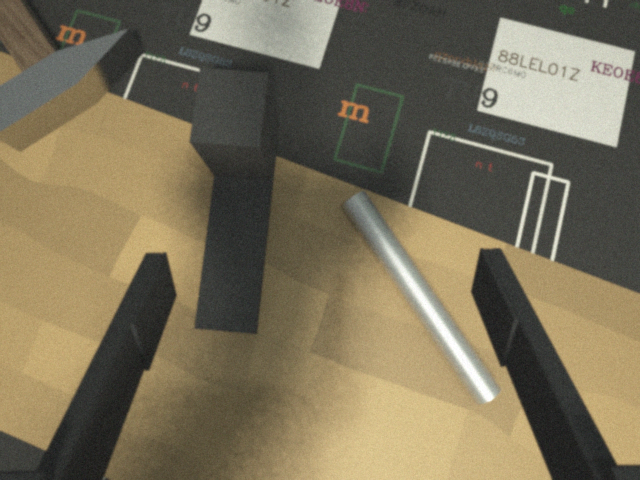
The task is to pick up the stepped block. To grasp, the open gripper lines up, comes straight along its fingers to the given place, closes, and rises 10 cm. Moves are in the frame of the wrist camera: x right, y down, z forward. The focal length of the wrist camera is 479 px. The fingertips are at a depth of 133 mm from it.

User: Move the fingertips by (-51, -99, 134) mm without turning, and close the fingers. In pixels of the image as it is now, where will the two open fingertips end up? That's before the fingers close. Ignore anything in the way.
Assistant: (154, 79) and (305, 77)

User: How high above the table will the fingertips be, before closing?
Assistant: 68 mm

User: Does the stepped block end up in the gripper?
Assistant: Yes
